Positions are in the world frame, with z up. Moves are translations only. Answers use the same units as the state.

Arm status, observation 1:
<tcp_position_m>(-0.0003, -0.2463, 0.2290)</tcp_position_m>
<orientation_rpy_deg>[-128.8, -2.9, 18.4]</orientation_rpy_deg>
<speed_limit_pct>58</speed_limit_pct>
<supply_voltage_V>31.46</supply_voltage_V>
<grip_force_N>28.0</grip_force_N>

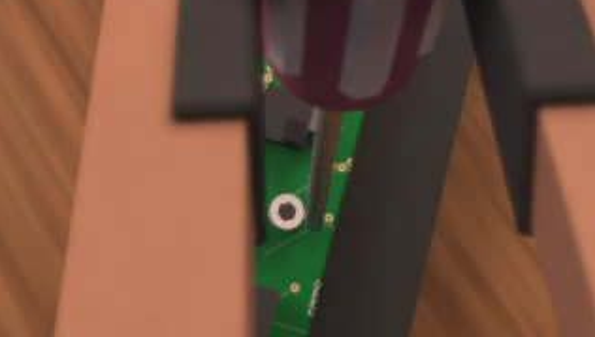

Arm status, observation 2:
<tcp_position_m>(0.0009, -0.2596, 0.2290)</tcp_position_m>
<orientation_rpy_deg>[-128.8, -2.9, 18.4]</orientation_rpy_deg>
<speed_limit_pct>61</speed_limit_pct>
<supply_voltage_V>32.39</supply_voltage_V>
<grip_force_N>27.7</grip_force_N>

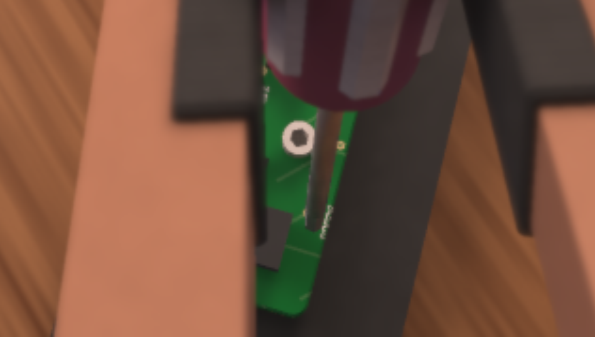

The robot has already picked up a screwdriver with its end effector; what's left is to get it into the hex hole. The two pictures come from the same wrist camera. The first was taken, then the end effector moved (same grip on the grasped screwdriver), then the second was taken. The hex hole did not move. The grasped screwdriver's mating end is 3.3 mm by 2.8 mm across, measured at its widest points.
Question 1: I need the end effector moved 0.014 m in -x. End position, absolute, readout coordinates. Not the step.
(-0.0131, -0.2596, 0.2290)
